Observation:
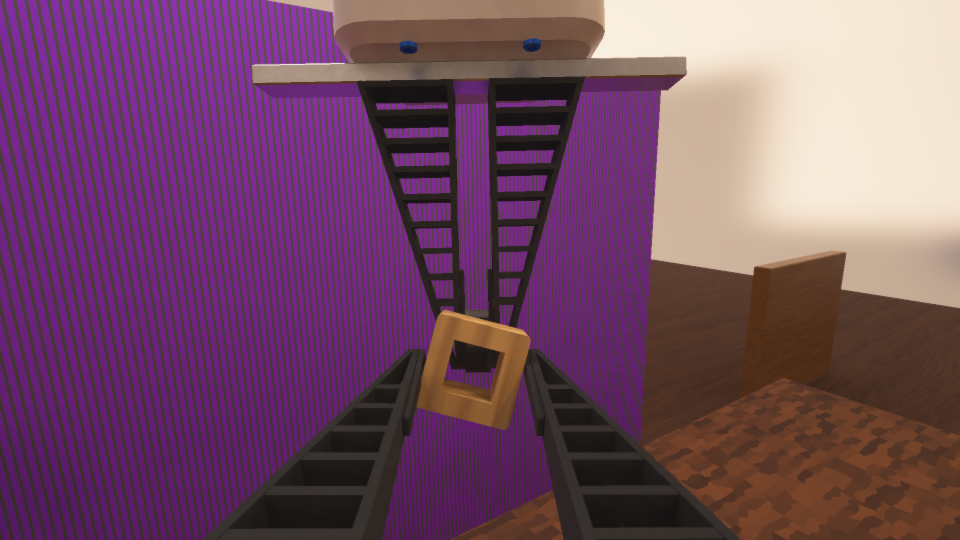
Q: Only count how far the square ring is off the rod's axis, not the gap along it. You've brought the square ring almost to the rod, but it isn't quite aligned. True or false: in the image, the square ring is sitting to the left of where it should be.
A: True
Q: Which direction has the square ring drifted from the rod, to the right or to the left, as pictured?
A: It has drifted to the left.
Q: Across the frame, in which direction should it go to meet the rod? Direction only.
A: right
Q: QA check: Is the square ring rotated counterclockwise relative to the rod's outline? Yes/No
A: No
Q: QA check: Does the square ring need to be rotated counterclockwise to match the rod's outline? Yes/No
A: Yes
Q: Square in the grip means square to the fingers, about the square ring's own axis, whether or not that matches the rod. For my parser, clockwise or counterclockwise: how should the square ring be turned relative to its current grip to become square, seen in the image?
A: counterclockwise
